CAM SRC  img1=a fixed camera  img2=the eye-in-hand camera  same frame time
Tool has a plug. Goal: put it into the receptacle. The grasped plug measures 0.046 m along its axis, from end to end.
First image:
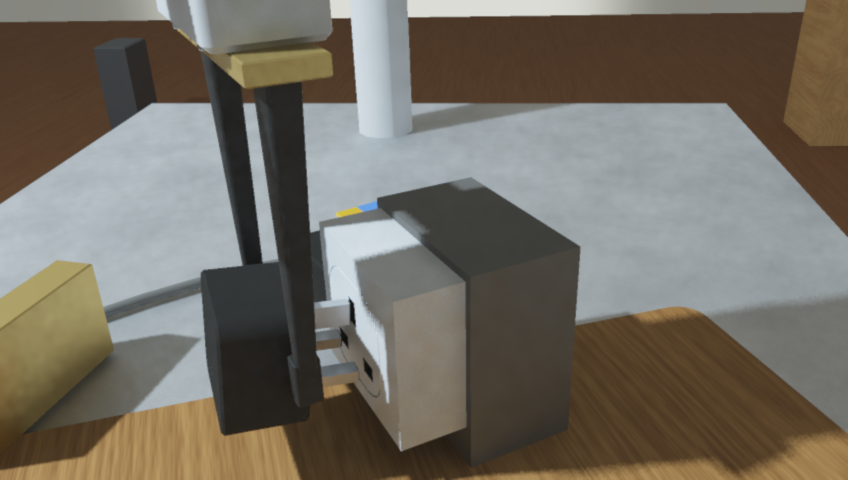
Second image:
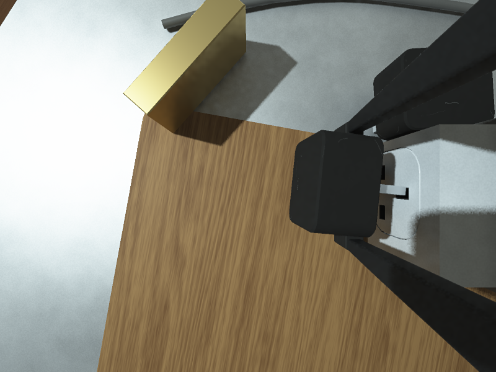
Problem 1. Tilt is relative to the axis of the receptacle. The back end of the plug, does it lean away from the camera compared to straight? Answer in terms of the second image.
No
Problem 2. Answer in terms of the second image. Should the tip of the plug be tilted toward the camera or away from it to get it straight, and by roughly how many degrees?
Toward the camera, 5.7°
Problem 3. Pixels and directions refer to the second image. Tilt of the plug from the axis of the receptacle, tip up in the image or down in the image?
Down
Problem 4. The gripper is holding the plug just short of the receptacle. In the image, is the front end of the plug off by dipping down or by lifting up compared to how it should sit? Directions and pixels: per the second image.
down
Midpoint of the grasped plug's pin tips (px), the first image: [348, 330]
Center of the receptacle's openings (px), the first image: [353, 330]
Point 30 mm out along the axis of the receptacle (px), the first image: [268, 355]
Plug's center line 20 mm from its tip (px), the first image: [291, 338]
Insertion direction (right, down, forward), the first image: [0.89, -0.22, 0.39]
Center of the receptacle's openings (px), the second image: [392, 192]
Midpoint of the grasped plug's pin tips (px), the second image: [389, 190]
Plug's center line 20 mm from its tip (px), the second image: [352, 186]
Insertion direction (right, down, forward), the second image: [1.00, 0.00, 0.00]
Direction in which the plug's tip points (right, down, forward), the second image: [0.99, 0.10, 0.10]
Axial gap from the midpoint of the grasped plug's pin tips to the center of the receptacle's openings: 1.4 mm
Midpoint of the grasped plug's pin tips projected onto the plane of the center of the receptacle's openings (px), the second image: [392, 190]
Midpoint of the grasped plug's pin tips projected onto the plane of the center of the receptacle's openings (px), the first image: [352, 329]
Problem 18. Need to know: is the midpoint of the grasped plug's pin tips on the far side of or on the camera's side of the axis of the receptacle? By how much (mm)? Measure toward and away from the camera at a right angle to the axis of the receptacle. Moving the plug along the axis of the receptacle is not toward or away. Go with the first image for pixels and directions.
1.1 mm to the far side
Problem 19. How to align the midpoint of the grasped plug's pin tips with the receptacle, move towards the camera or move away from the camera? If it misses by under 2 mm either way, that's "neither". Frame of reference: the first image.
neither
